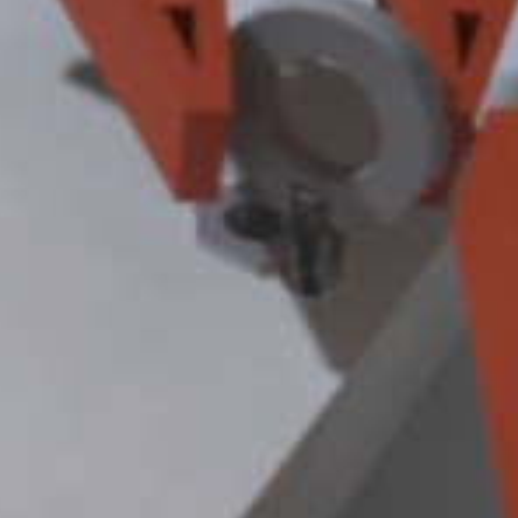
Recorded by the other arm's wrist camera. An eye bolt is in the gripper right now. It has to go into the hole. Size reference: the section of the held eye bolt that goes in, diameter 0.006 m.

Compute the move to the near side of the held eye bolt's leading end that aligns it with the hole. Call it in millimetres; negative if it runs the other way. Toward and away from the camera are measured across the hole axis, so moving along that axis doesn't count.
-14
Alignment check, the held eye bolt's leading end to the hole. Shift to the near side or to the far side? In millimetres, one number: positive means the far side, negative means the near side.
14
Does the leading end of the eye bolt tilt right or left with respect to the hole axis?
right
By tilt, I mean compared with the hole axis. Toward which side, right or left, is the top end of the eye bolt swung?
left
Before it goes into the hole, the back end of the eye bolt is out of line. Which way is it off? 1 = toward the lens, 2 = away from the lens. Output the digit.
2
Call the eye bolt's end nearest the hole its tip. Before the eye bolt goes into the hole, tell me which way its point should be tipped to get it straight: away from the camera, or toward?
Away
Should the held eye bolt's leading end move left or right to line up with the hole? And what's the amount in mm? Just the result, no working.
left, 7 mm
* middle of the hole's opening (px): [254, 220]
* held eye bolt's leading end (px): [309, 283]
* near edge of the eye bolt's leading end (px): [306, 301]
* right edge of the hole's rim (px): [284, 225]
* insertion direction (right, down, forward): [-0.03, 0.75, 0.66]
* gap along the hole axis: 5 mm
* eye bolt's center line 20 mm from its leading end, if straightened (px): [340, 124]
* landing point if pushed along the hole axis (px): [302, 319]
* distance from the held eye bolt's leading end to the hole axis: 16 mm
